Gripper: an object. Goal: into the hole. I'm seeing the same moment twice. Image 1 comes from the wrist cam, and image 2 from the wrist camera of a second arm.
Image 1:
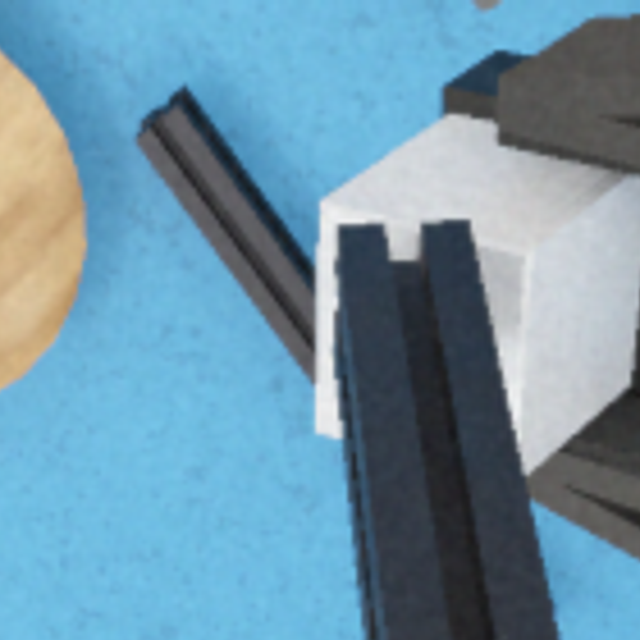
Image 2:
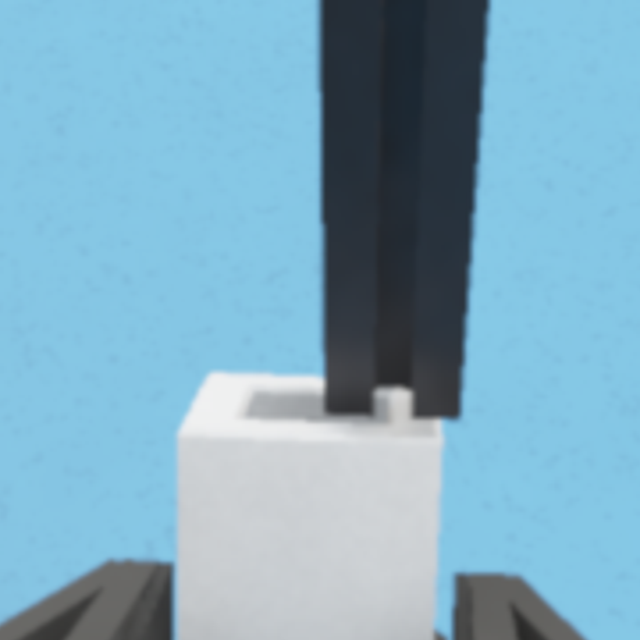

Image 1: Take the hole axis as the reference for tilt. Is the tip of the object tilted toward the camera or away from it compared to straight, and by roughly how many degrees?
Away from the camera, 27°
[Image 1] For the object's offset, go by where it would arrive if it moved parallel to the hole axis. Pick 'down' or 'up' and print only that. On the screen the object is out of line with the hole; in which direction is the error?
up
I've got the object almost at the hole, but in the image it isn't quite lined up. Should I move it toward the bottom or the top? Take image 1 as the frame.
bottom
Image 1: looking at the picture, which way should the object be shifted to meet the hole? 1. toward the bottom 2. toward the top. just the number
1
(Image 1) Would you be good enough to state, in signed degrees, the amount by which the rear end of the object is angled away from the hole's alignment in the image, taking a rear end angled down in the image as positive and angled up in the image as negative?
+22°
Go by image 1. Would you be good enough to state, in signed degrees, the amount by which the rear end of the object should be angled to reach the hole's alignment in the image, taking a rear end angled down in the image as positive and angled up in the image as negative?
-22°
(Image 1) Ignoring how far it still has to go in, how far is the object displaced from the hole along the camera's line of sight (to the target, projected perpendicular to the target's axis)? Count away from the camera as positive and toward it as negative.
-3.8 mm
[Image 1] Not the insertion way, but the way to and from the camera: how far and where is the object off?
3.8 mm too close to the camera
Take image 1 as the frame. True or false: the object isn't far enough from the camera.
True
